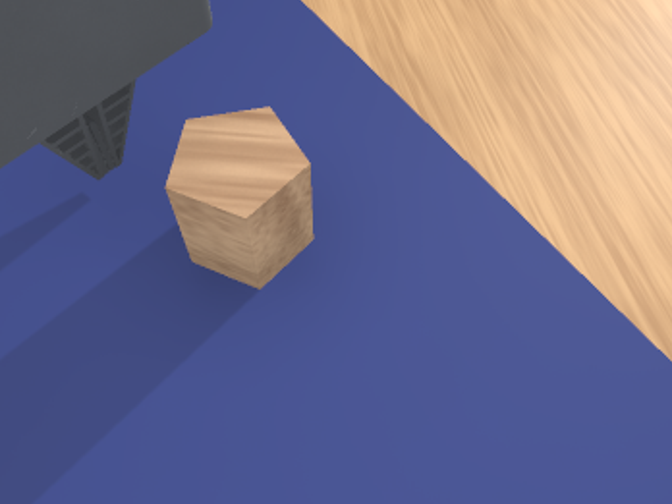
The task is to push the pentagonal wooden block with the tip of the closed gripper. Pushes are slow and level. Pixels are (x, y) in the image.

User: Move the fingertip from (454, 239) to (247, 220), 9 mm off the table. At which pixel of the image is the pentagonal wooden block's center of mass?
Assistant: (243, 198)

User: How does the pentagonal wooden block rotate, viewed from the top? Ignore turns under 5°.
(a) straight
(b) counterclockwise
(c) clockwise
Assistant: a
